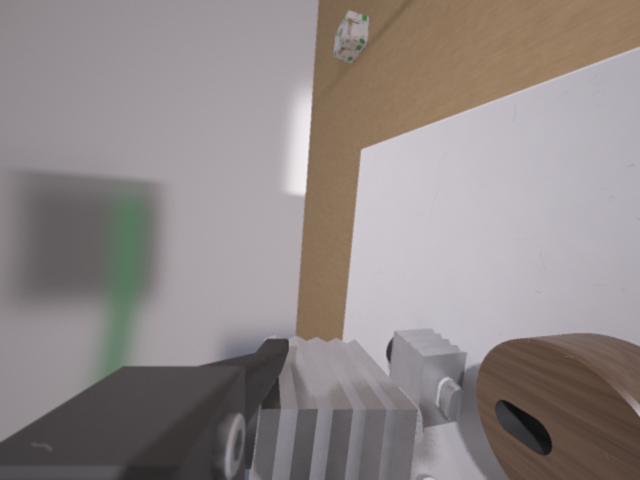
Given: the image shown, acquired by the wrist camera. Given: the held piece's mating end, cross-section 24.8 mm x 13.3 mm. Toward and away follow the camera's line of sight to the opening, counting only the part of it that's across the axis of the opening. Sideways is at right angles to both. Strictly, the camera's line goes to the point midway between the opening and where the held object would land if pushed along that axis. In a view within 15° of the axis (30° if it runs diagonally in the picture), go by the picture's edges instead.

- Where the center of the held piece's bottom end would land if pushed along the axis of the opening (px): (514, 394)
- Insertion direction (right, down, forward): [0.96, 0.03, 0.29]
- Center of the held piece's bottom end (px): (407, 412)
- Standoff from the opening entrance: 58 mm
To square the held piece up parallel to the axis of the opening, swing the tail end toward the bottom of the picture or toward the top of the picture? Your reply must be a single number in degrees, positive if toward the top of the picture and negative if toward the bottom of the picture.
-7.4
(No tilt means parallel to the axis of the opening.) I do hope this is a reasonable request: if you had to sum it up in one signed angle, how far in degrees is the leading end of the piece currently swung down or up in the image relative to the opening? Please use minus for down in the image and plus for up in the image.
-7.4°
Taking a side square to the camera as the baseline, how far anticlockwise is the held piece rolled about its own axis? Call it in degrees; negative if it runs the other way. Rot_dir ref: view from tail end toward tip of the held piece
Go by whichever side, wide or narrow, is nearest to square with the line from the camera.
-31.4
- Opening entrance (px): (520, 425)
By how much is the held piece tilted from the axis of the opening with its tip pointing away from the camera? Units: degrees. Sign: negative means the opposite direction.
-0.5
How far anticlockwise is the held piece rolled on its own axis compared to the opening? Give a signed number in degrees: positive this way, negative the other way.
0.0
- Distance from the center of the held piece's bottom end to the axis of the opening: 13 mm
